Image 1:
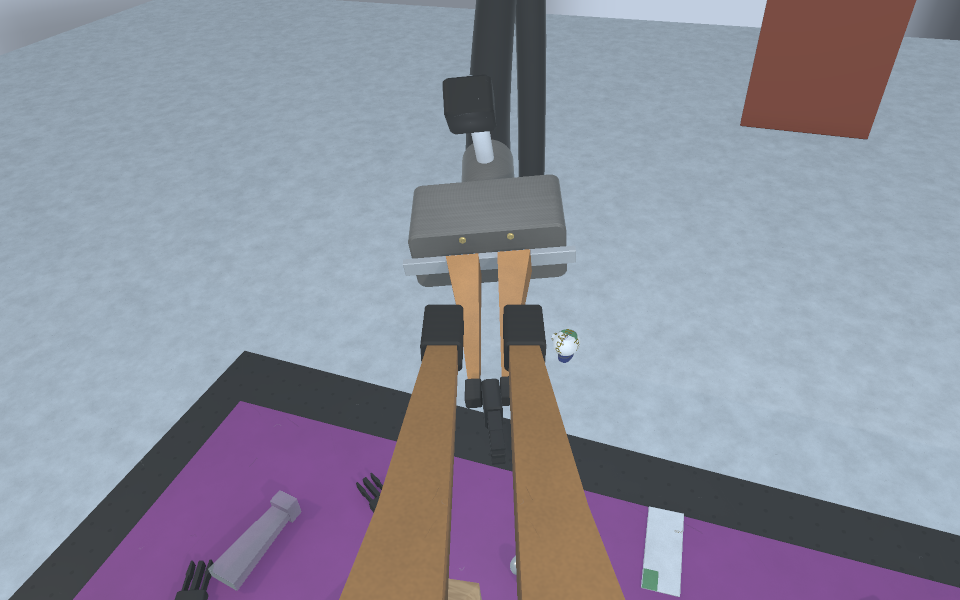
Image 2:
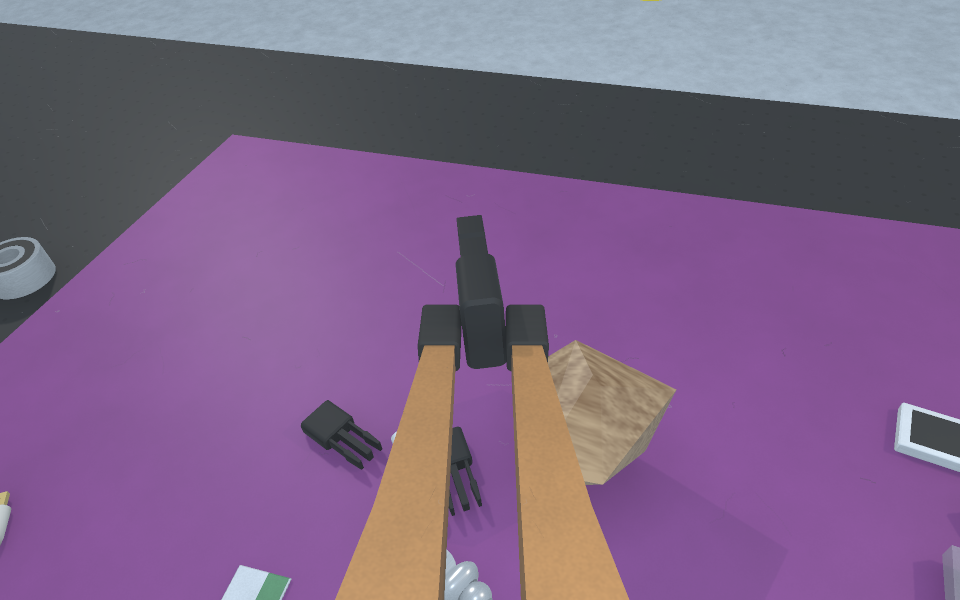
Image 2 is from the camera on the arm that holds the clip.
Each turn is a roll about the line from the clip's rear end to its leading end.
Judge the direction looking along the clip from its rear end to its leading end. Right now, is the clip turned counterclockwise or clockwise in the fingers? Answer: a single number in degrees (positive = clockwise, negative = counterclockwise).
-5

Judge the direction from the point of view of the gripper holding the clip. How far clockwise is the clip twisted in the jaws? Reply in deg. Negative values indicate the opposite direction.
-5

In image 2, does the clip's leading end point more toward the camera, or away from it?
away
